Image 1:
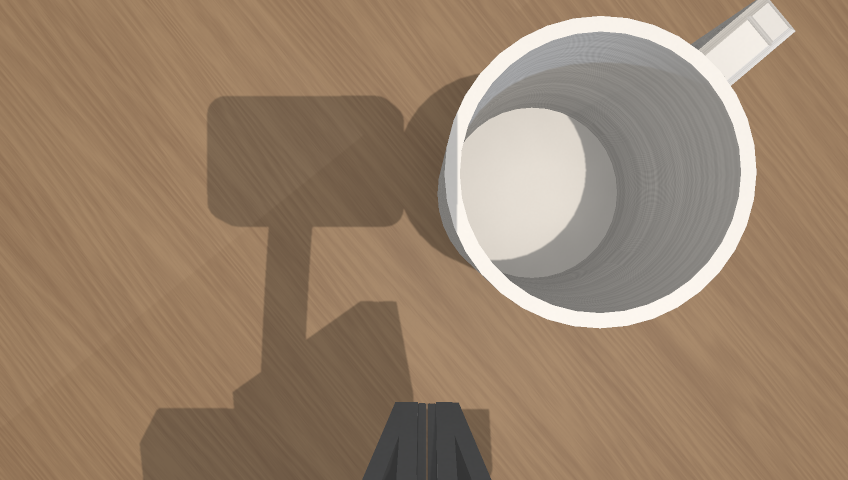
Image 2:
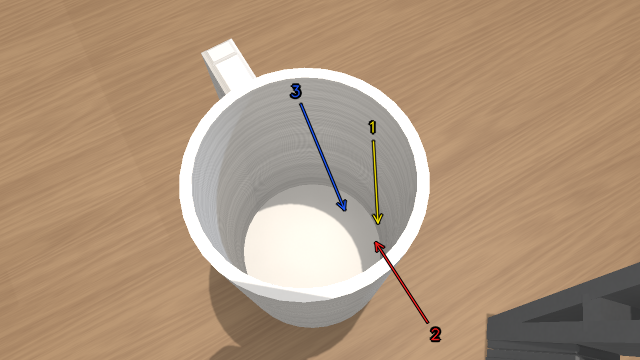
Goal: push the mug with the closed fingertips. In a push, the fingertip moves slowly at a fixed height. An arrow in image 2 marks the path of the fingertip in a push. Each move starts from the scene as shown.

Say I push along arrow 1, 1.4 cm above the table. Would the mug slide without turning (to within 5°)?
No.

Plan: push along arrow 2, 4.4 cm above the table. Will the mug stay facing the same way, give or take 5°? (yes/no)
no
